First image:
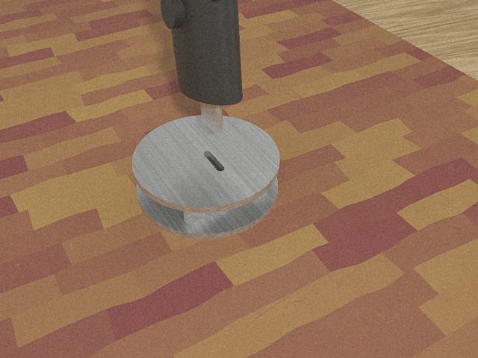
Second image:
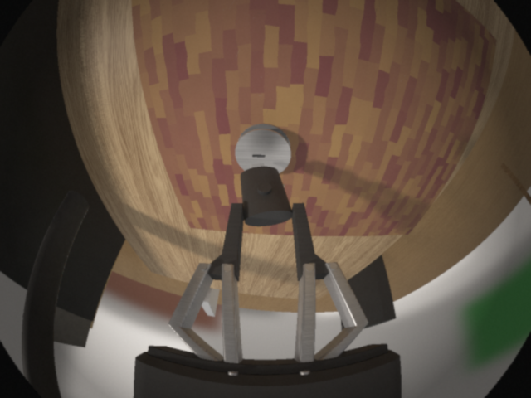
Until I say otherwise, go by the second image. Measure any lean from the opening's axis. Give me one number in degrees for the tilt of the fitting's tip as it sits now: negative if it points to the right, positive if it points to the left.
+13°
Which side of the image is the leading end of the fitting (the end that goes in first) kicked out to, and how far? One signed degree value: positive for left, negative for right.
13°
